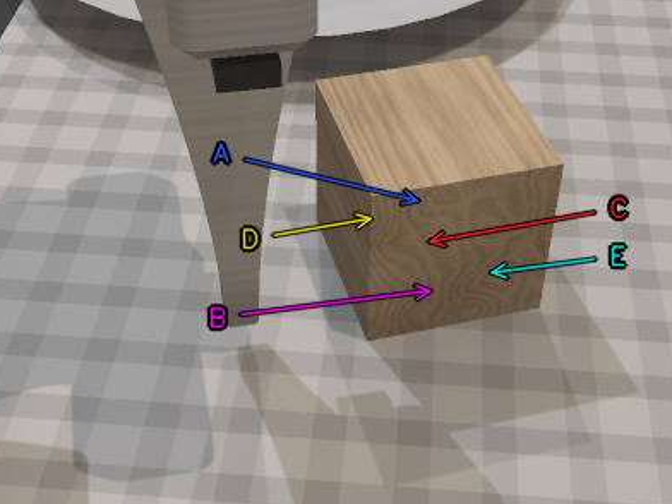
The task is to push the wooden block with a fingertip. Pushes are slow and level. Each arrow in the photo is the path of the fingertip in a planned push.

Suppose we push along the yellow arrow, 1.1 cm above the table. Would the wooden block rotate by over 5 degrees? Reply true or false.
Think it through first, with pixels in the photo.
The push goes from (273, 235) to (370, 218).
In the photo, it goes mostly right.
The center of mass is at (428, 194). Projected to the push's height, it's at (425, 235).
The push's line passes above the center of mass.
Pushing right, above the center of mass, turns it clockwise.
Answer: true
